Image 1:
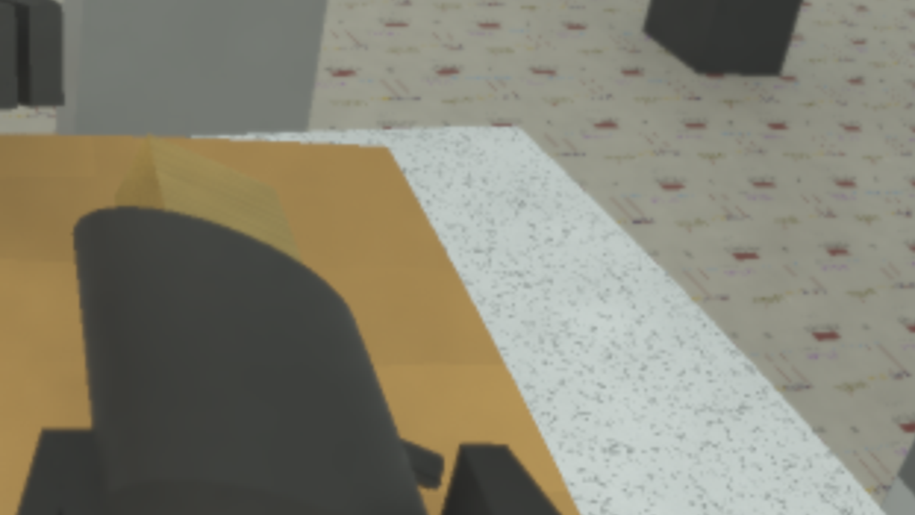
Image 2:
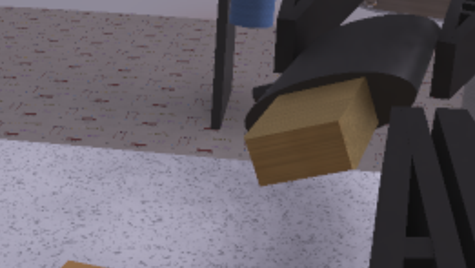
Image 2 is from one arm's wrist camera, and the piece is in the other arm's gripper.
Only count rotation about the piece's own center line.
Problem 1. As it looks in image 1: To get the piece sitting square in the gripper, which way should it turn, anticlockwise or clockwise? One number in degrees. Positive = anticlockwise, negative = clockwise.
21

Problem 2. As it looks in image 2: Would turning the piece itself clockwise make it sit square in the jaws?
yes

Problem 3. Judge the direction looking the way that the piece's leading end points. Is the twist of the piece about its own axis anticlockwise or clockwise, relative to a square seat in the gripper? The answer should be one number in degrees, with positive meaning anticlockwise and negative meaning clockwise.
-21

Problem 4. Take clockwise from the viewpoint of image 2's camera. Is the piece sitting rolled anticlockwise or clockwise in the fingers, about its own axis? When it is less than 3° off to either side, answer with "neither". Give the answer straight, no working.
anticlockwise
